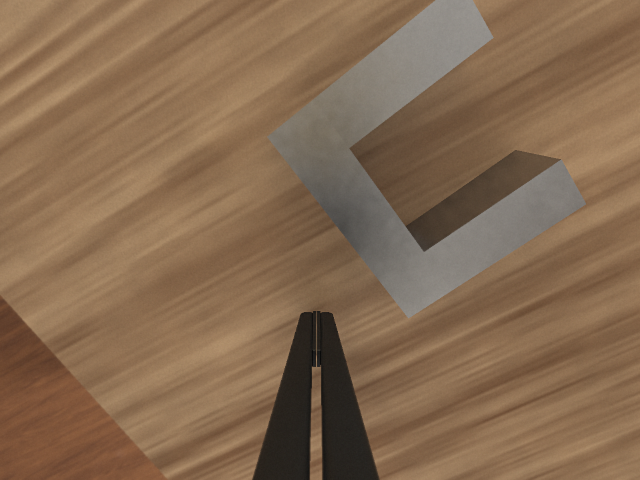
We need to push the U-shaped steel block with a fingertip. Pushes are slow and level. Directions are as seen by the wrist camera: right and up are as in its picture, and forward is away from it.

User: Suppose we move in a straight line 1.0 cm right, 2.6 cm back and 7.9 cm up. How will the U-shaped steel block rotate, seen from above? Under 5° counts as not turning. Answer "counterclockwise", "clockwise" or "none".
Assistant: clockwise

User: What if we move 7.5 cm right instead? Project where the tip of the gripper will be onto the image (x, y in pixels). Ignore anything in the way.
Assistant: [505, 318]
